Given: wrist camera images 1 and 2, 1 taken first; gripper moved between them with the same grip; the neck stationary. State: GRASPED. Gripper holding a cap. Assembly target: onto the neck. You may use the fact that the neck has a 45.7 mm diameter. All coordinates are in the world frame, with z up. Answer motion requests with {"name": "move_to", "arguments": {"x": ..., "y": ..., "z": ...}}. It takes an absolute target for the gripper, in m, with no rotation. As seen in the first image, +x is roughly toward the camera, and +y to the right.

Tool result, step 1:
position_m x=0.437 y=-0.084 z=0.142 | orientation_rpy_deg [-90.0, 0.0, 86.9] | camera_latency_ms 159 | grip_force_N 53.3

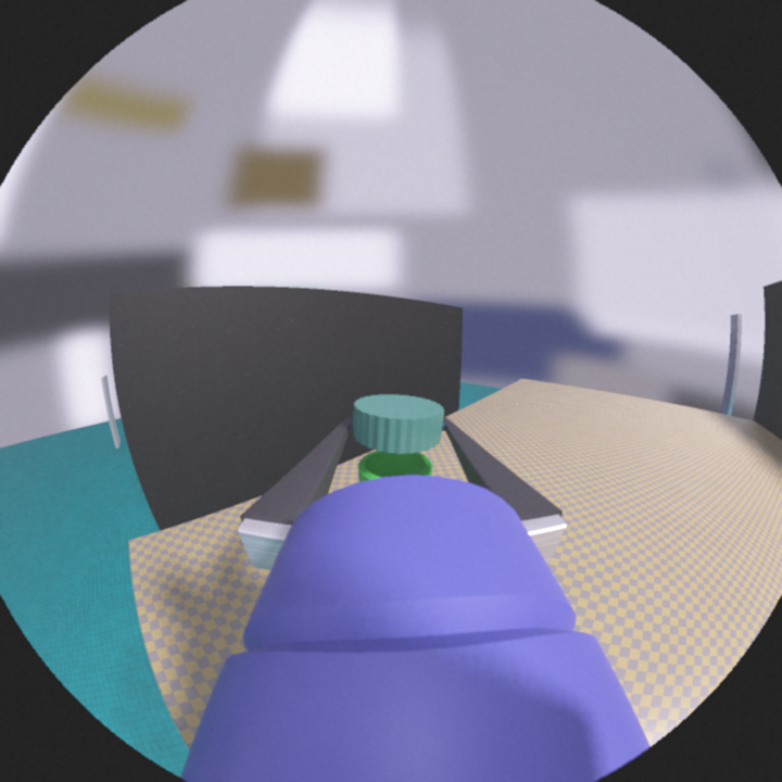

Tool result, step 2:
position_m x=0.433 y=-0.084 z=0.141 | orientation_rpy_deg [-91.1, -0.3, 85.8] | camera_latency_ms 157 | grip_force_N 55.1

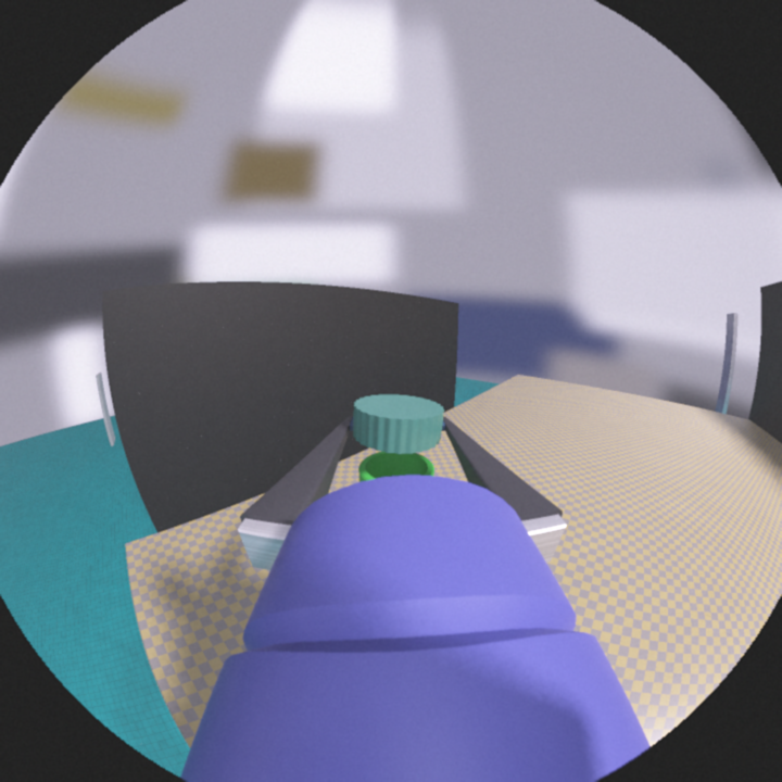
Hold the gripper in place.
{"name": "move_to", "arguments": {"x": 0.433, "y": -0.084, "z": 0.141}}
